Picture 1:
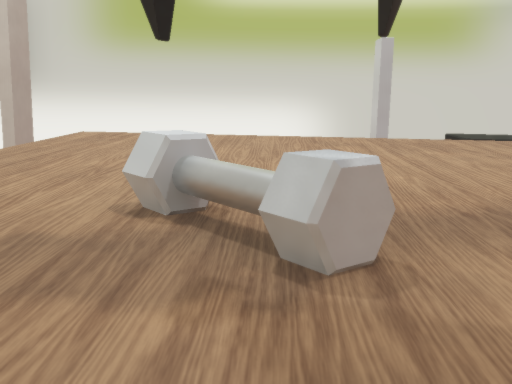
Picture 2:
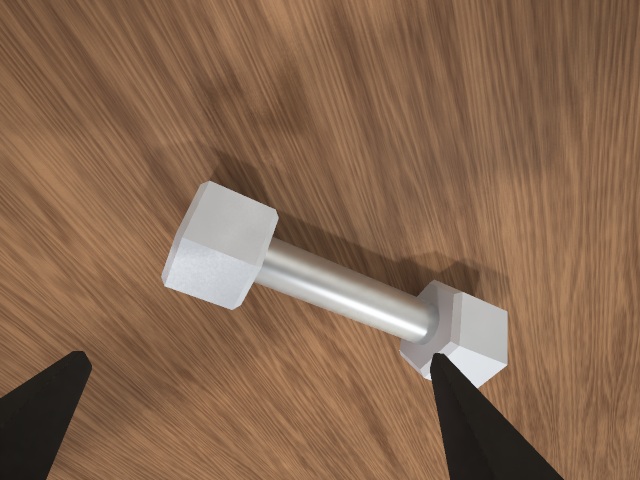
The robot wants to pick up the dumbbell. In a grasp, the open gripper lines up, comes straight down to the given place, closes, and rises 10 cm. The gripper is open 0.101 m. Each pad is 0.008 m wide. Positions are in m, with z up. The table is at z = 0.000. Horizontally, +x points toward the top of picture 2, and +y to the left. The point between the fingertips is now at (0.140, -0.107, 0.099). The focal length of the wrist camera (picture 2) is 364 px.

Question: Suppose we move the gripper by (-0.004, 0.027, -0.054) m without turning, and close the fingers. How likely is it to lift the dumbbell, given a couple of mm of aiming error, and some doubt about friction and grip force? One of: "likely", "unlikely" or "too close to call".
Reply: unlikely

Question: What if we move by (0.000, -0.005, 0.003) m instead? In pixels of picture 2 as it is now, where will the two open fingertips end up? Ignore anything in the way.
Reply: (102, 365) and (452, 368)

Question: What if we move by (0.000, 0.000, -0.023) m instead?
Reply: (124, 302) and (415, 303)

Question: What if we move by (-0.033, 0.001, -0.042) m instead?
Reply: (164, 328) and (394, 329)

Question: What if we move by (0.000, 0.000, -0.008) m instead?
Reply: (102, 336) and (425, 338)
